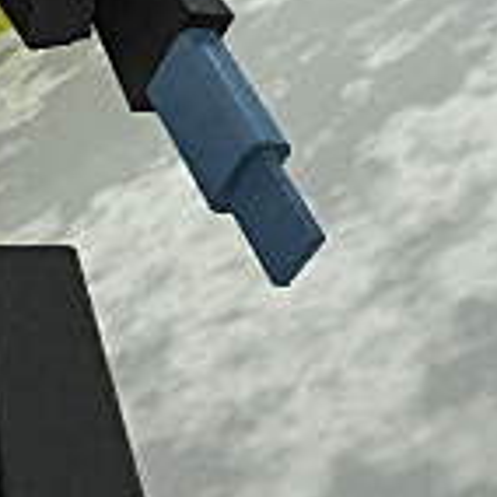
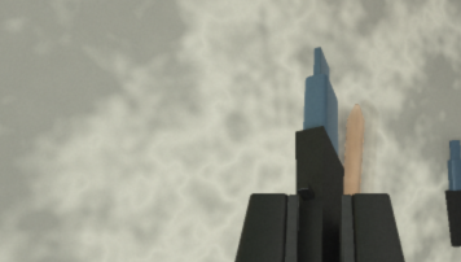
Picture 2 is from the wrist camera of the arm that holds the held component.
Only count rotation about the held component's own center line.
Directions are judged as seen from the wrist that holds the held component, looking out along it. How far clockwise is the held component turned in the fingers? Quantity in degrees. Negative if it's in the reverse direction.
-18

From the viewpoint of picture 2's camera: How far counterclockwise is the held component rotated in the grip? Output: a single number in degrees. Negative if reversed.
+18
